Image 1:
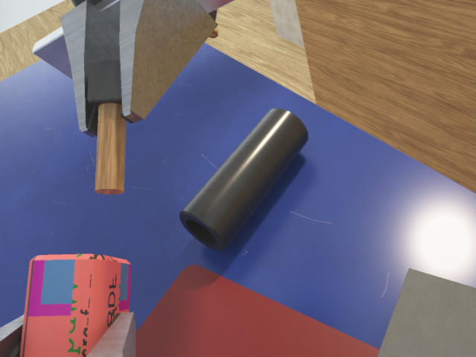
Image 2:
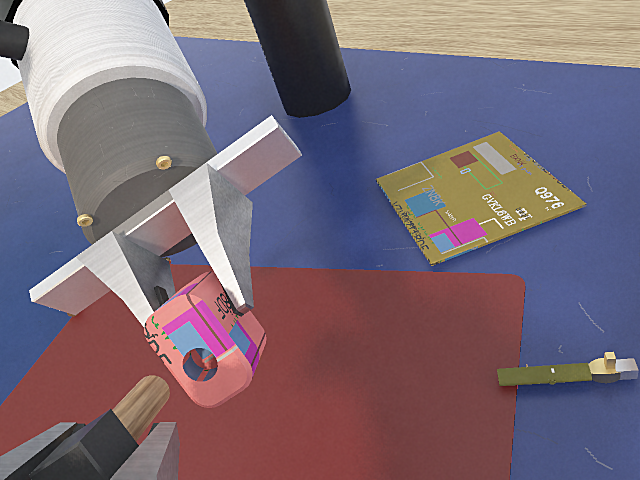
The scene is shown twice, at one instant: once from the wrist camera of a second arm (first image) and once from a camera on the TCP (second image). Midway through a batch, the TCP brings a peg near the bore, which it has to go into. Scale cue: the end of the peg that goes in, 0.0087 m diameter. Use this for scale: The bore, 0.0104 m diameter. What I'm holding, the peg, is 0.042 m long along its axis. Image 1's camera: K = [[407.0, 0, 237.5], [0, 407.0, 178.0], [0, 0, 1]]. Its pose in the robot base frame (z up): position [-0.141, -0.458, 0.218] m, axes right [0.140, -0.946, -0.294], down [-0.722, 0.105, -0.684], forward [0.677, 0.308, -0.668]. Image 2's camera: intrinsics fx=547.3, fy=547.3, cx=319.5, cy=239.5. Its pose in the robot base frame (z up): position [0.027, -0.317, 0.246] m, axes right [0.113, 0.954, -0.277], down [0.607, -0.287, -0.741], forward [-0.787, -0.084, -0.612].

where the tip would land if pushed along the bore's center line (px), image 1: (105, 257)
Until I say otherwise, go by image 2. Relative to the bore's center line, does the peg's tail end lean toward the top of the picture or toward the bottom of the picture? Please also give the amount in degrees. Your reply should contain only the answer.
up, 1.7 degrees
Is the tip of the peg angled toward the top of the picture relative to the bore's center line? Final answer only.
no
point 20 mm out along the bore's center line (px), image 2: (180, 395)
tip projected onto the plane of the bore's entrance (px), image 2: (176, 361)
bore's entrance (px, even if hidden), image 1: (94, 259)
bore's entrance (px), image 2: (200, 364)
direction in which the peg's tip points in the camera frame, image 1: [0.04, 0.97, -0.23]
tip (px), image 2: (153, 391)
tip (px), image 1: (109, 191)
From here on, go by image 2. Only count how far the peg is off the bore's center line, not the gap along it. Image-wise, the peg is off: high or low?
High
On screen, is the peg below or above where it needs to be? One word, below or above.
above
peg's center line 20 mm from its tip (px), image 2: (121, 428)
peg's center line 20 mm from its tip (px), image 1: (111, 130)
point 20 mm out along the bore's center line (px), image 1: (98, 195)
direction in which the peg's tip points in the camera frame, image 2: [0.04, -0.13, 0.99]
